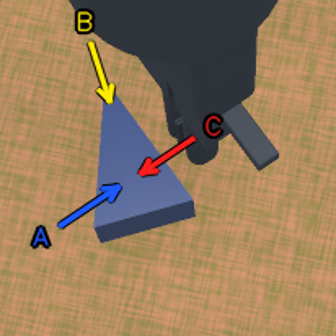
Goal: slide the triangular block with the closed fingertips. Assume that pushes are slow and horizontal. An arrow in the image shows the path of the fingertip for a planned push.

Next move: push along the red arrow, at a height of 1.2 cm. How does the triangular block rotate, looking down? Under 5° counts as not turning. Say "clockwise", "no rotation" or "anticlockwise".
no rotation
